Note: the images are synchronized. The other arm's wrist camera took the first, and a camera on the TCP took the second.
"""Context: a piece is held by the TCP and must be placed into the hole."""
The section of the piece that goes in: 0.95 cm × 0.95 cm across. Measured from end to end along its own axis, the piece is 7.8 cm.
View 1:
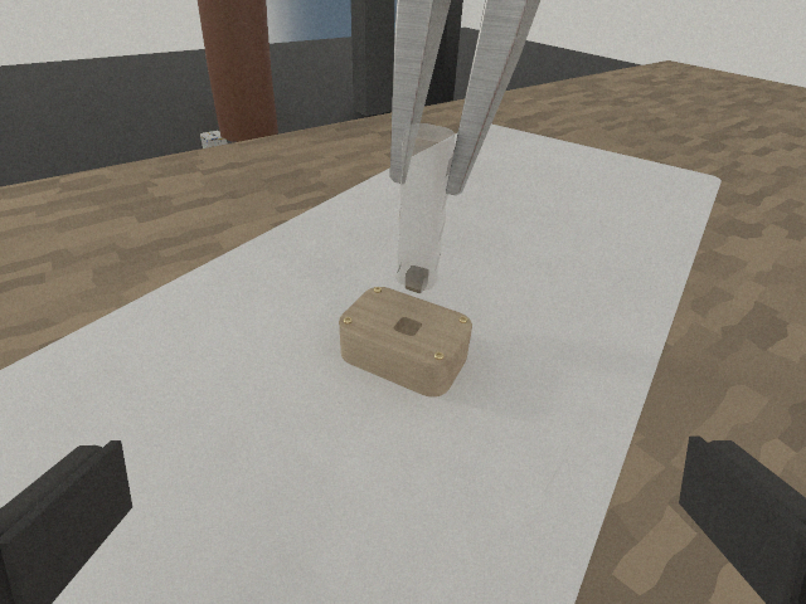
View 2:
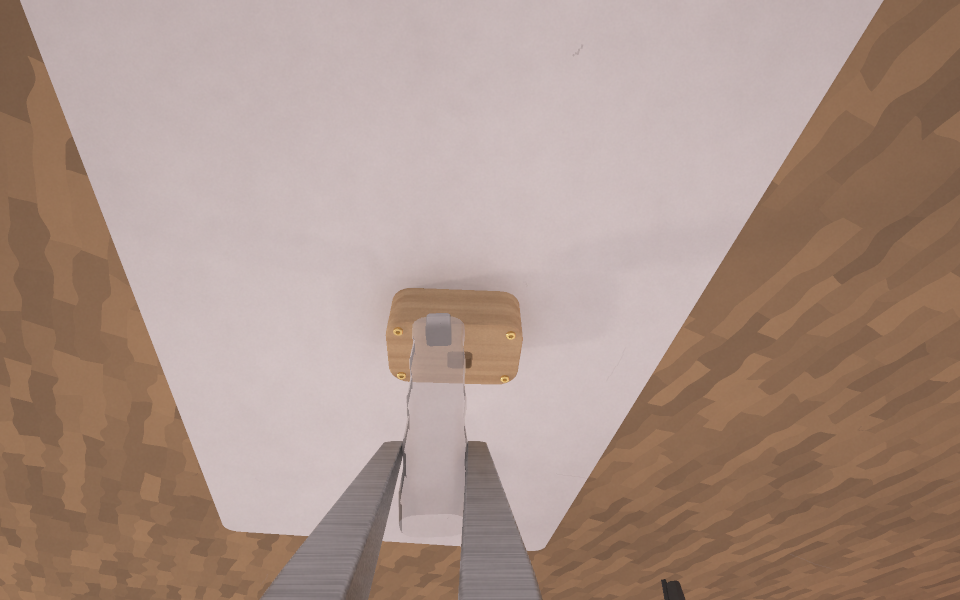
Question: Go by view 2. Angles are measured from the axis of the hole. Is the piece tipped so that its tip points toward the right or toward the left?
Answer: Its tip points toward the left.
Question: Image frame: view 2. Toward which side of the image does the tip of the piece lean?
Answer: Left
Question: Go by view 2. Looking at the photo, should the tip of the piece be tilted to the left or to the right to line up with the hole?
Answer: To the right.
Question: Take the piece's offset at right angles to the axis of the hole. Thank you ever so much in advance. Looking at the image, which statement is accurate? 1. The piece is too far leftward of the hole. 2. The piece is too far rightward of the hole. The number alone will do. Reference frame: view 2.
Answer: 1
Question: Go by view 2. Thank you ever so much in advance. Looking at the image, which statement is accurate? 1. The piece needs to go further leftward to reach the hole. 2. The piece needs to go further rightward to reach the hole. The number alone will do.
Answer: 2
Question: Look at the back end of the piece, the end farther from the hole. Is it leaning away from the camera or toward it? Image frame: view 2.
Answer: Away
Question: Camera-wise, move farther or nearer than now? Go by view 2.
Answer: Farther
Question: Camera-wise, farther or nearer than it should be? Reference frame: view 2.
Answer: Nearer
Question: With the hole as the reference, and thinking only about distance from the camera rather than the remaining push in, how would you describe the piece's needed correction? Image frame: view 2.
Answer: Further from the camera
